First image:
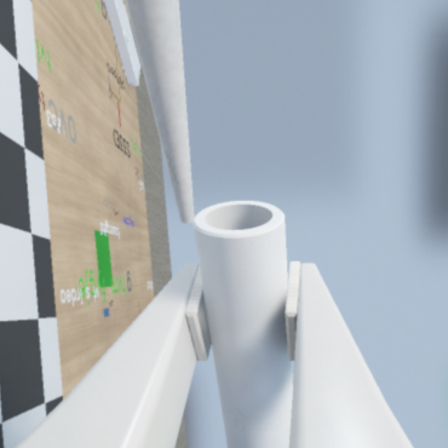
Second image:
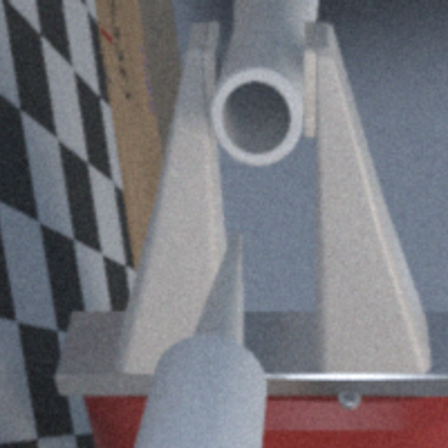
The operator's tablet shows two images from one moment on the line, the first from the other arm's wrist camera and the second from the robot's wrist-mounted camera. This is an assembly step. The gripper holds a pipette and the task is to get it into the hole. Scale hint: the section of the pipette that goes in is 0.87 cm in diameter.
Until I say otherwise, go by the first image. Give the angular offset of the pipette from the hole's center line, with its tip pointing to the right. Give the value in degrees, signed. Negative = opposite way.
0
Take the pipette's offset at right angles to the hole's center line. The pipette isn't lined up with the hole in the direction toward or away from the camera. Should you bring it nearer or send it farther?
Farther
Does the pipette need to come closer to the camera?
No.
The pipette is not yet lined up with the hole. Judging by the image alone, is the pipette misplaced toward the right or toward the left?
Toward the left
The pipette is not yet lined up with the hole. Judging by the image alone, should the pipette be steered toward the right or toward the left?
Toward the right
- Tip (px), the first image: [187, 220]
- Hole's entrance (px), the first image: [238, 216]
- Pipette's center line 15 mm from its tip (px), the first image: [167, 97]
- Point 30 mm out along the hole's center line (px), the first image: [217, 2]
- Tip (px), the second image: [236, 235]
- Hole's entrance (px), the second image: [256, 118]
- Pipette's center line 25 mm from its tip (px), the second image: [224, 303]
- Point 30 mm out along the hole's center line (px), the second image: [244, 186]
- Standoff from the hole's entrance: 6.3 mm
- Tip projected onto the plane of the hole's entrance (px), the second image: [239, 220]
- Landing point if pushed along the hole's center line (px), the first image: [194, 263]
